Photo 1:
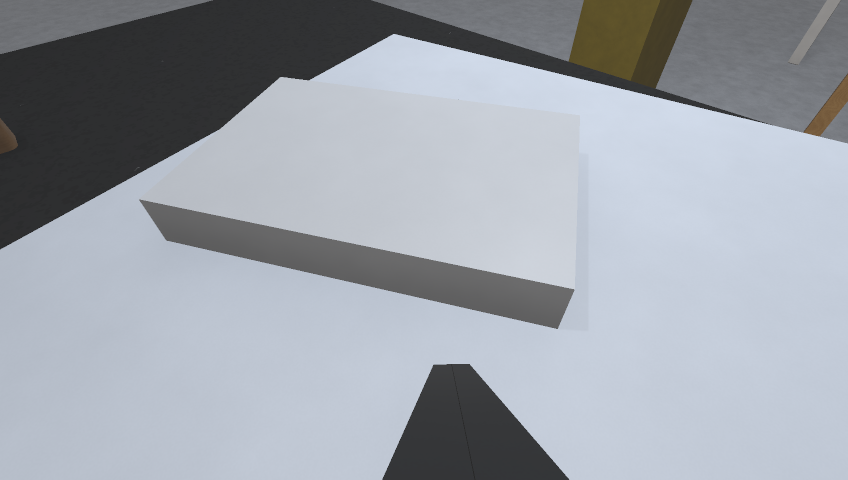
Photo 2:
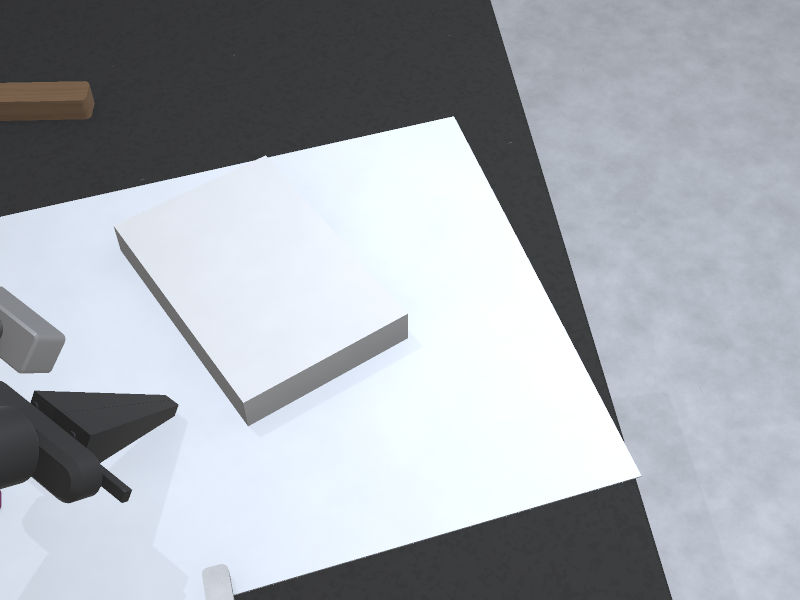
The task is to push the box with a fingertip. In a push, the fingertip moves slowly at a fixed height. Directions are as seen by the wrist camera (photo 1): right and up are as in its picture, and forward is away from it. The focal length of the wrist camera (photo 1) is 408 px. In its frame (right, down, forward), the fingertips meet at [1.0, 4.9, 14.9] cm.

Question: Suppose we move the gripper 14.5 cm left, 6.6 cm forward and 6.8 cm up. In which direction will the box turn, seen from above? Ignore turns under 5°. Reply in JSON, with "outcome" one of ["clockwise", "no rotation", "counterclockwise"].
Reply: {"outcome": "clockwise"}

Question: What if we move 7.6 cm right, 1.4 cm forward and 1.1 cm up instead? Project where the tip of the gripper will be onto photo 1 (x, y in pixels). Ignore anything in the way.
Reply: [638, 333]

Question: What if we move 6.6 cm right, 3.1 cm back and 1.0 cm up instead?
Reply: [687, 373]
